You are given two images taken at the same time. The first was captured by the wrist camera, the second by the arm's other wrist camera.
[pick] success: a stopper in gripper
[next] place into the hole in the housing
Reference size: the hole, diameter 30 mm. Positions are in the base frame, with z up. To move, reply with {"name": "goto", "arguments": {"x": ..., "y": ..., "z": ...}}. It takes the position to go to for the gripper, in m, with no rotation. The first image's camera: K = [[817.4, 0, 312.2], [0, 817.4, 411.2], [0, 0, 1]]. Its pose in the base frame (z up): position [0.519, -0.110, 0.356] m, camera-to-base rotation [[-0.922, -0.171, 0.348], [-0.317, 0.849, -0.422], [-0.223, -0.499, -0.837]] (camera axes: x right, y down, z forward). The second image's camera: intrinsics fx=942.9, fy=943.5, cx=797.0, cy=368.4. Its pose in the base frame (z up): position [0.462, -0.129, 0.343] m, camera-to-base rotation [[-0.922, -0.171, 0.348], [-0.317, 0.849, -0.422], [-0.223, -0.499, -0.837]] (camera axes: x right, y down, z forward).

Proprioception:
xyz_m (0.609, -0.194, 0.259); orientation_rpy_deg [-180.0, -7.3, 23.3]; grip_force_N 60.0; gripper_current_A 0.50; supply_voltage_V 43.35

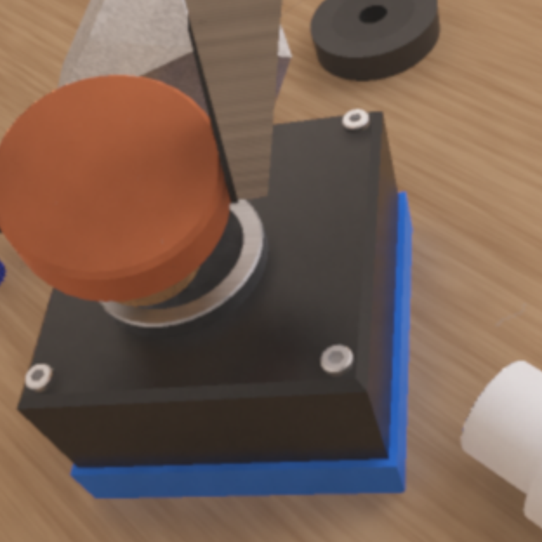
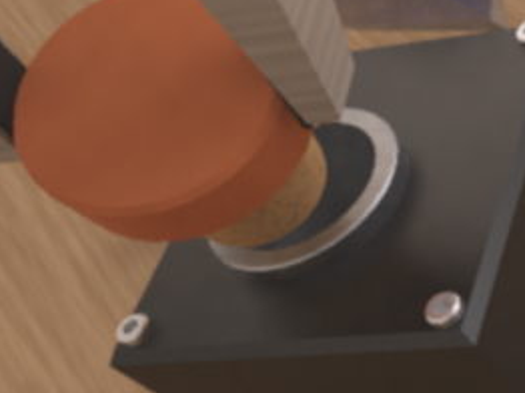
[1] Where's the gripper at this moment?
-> (0.609, -0.194, 0.259)
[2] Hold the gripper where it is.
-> {"name": "goto", "arguments": {"x": 0.609, "y": -0.194, "z": 0.259}}
